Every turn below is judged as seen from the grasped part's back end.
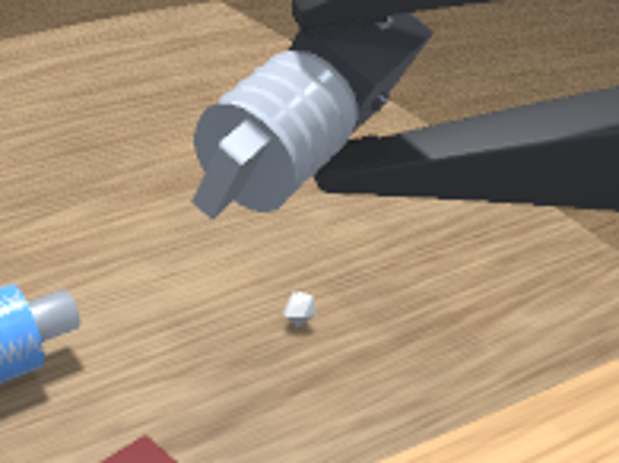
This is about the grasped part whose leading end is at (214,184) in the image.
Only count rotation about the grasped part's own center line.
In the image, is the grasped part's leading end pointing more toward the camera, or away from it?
Toward
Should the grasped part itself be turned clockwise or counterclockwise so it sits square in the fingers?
Clockwise
